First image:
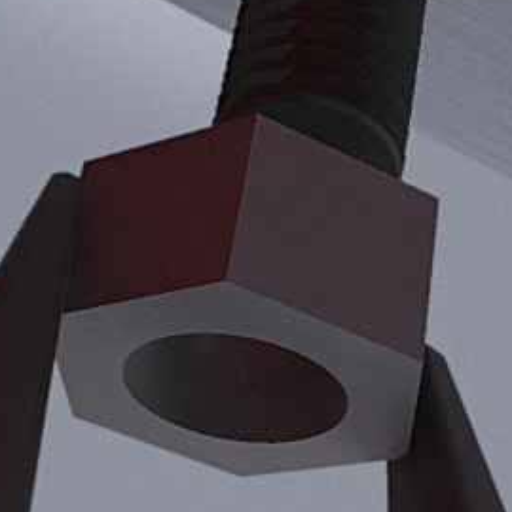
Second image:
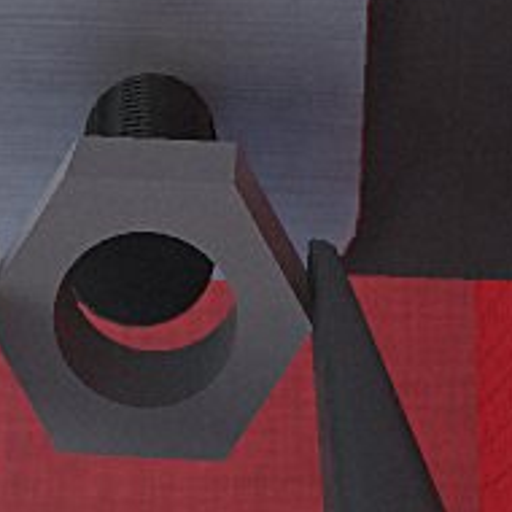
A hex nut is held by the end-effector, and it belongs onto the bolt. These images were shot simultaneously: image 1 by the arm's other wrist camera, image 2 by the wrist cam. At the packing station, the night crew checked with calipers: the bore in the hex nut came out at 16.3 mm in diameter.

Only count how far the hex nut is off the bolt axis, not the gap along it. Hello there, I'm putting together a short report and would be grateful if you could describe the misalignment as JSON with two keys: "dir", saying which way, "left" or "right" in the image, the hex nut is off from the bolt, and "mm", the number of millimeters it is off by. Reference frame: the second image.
{"dir": "right", "mm": 1.7}
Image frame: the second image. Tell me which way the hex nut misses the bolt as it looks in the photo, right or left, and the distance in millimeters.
Right, 1.7 millimeters
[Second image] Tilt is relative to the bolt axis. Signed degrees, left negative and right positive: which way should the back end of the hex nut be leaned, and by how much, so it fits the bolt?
+1.8°
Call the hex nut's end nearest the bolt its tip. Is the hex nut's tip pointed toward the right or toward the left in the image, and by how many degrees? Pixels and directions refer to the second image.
Toward the right, 1.8°
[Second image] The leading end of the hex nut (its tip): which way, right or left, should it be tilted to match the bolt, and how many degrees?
Left, 1.8°
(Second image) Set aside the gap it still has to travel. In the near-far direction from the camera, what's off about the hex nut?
It's too near the camera.
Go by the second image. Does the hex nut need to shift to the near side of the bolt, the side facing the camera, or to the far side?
far
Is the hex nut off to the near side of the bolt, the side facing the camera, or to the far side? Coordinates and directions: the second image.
near
